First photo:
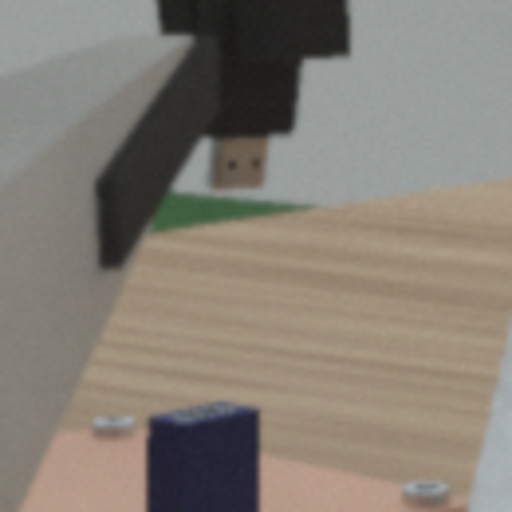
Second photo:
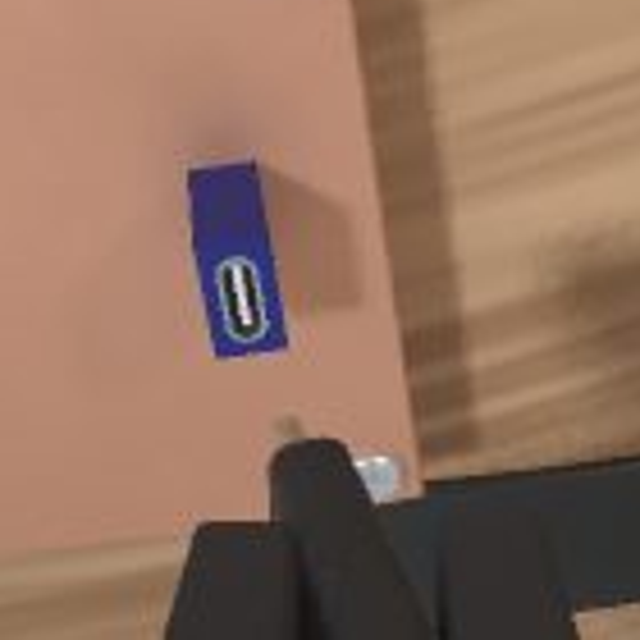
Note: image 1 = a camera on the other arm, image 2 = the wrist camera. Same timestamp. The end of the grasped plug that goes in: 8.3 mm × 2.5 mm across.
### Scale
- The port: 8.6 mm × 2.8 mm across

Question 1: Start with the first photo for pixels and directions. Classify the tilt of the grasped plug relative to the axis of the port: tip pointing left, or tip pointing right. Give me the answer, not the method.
left

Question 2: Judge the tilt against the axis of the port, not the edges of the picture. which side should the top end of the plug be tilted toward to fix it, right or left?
left

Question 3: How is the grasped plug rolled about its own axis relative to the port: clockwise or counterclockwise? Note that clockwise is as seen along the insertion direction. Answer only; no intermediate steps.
clockwise

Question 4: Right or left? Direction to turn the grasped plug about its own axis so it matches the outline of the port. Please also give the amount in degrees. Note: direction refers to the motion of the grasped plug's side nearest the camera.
right, 6°

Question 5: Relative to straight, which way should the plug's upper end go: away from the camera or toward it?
Its upper end should go away from the camera.

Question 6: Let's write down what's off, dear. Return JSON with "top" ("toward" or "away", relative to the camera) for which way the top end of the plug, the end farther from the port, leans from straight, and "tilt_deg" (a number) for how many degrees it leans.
{"top": "toward", "tilt_deg": 6}
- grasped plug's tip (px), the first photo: (235, 187)
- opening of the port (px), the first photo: (204, 412)
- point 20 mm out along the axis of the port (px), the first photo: (205, 254)
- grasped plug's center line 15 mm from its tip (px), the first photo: (248, 70)
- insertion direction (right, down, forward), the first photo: [-0.02, 1.00, 0.05]
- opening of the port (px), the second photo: (241, 300)
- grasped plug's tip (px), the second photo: (287, 457)
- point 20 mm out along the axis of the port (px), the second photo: (258, 428)
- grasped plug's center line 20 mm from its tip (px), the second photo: (359, 626)
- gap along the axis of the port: 28.3 mm
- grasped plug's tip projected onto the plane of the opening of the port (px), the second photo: (258, 269)
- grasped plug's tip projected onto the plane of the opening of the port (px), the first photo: (233, 411)

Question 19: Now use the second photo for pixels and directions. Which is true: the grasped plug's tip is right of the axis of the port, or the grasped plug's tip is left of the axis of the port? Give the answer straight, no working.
right

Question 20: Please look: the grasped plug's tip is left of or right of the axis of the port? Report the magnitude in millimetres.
right, 1.8 mm
